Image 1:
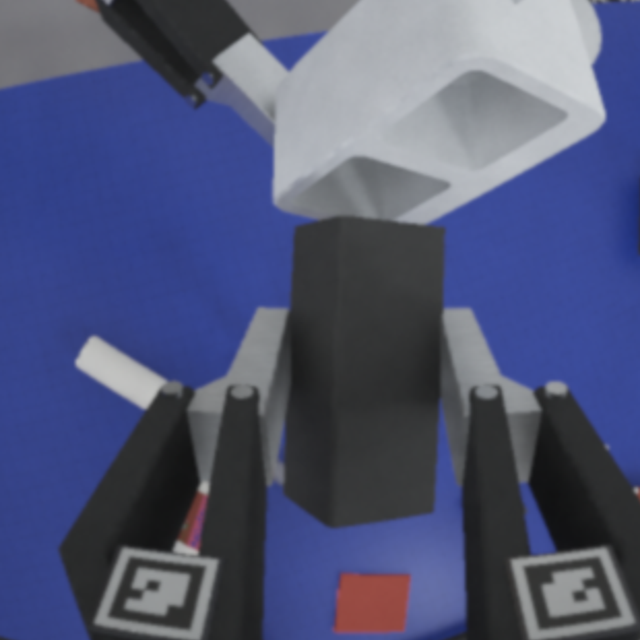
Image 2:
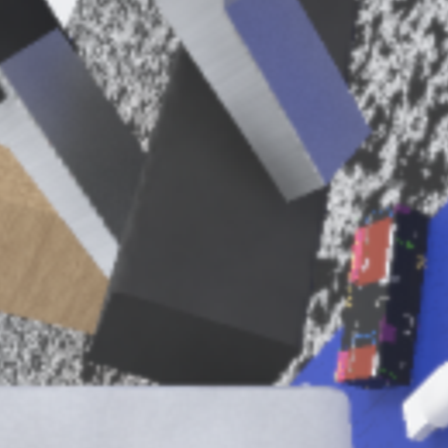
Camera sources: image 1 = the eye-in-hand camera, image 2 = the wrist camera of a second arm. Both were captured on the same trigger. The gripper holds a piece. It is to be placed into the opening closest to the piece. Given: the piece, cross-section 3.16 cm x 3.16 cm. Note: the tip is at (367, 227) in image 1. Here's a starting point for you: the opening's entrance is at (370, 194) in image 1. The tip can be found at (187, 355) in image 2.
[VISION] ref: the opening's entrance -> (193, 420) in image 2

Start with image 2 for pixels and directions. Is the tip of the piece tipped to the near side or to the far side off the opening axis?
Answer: near side
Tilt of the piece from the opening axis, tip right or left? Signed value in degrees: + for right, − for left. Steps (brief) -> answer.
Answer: Tip at (187, 355)
30 mm back along its center line: (222, 208)
If it were straight, that would be at (180, 196)
The difference has a component of 42.1 px right
At about 5.51 px/mm, that's 42.1 / 5.51 = 7.6 mm
Its back end leans asin(7.6 / 30) = 15° that way, so its tip points left
Final answer: -15
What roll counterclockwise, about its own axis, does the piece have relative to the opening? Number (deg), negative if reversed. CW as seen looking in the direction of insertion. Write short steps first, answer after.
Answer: Across its tip, its midline runs from (98, 328) to (274, 382)
Matched to the opening, that would run from (97, 332) to (277, 378)
So it's rolled about 7° counterclockwise
Final answer: 7
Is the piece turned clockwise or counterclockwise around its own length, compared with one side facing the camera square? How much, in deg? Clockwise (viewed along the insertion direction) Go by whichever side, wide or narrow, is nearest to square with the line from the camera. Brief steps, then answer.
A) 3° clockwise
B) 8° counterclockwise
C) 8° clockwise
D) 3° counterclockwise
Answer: Across its tip, its midline runs from (98, 328) to (274, 382)
Square to the camera, that would run from (97, 333) to (277, 377)
So it's rolled about 8° counterclockwise
Final answer: B
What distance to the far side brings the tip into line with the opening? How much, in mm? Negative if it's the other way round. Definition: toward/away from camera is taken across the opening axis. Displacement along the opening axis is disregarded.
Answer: 2.3
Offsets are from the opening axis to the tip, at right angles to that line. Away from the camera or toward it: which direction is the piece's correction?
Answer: Away from the camera.
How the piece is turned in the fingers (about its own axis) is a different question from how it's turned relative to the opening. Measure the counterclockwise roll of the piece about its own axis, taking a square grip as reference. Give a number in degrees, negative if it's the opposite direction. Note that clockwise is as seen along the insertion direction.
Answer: -29
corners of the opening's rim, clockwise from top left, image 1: (286, 203), (354, 152), (456, 184), (382, 226)
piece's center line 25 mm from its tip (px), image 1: (363, 318)
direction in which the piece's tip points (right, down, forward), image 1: [0.04, -0.97, 0.22]
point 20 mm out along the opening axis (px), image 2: (188, 309)
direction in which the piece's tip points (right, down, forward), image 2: [-0.27, 0.87, -0.41]
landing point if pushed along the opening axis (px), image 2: (189, 417)
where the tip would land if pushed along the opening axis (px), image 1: (365, 191)
